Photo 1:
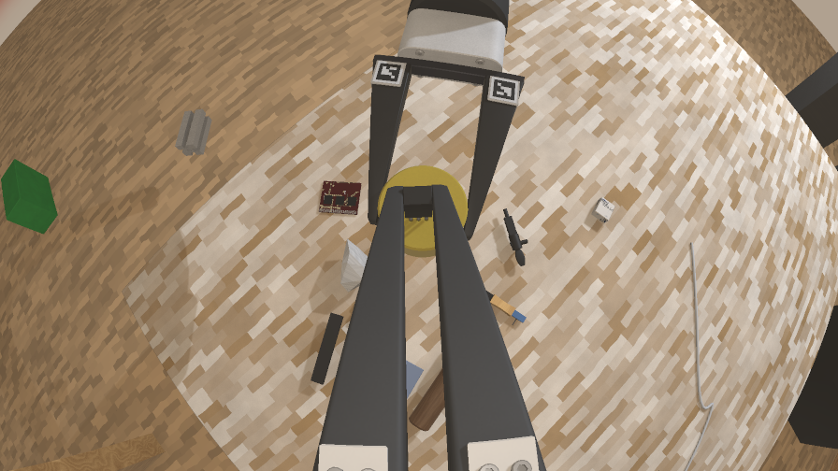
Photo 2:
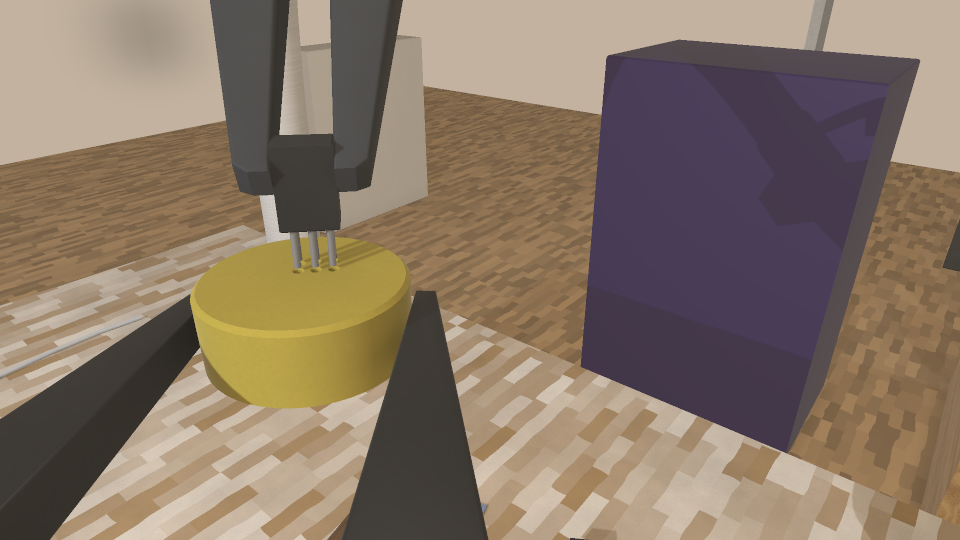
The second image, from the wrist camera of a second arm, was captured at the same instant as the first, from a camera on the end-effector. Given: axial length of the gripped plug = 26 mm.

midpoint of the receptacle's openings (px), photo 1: (418, 215)
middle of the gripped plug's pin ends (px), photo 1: (418, 214)
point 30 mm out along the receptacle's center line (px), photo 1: (417, 192)
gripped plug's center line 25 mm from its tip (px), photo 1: (417, 195)
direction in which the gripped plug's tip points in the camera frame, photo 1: [0.01, 0.25, 0.97]
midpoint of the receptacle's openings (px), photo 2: (316, 266)
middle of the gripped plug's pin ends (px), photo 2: (315, 262)
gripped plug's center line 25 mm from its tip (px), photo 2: (302, 142)
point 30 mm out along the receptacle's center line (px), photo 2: (299, 120)
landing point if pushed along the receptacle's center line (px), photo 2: (316, 266)
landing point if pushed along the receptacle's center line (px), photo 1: (418, 215)

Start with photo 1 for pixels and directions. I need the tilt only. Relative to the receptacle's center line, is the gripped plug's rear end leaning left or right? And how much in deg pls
0 degrees

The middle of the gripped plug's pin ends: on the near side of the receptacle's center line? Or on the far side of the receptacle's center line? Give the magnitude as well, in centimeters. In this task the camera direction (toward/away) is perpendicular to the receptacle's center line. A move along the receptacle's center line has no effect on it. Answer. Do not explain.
0.00 cm
